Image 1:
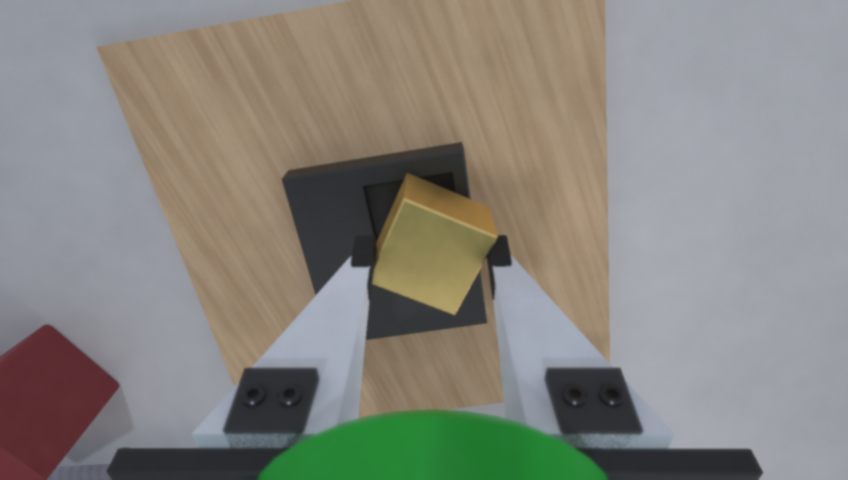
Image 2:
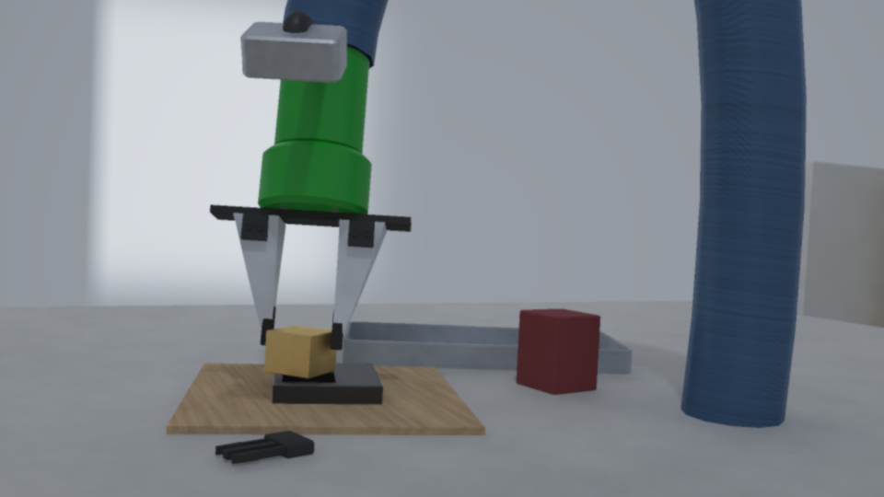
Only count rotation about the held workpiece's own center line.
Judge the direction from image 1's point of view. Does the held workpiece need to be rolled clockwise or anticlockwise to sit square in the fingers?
Anticlockwise
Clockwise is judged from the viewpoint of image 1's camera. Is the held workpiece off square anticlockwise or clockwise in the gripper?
Clockwise
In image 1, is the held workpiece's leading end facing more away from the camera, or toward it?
Away
